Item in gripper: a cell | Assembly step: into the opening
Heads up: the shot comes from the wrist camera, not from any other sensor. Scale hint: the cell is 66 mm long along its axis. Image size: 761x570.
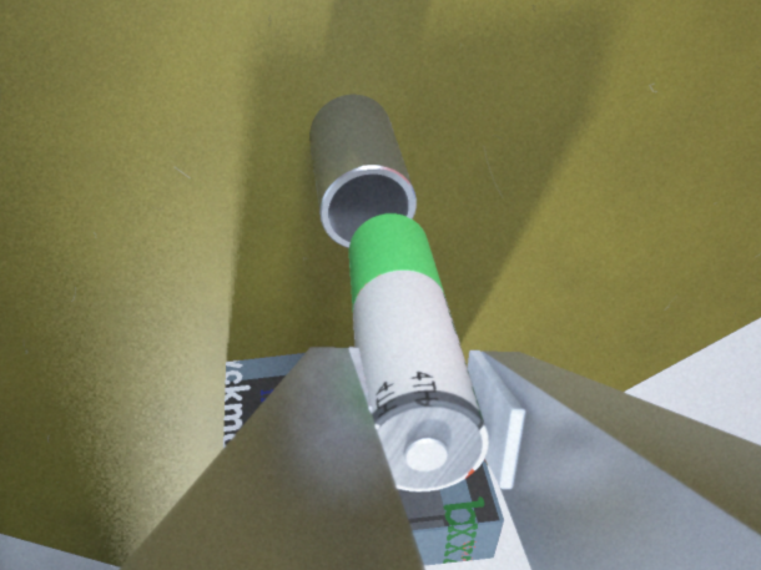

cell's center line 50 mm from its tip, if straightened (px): (432, 422)
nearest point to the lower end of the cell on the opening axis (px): (378, 254)
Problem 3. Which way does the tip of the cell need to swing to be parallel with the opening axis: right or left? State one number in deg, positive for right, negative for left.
-2
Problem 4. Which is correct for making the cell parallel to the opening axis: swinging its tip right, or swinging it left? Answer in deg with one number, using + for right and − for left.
-2
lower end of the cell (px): (388, 250)
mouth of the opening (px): (368, 211)
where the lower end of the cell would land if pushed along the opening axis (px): (377, 207)
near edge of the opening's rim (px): (359, 176)
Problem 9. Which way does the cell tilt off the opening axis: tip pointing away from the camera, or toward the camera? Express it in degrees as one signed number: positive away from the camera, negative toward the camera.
11
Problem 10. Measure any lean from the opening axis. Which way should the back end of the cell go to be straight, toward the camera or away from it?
Away from the camera, by 11°.
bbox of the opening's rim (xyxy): [328, 174, 408, 244]
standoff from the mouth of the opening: 18.1 mm
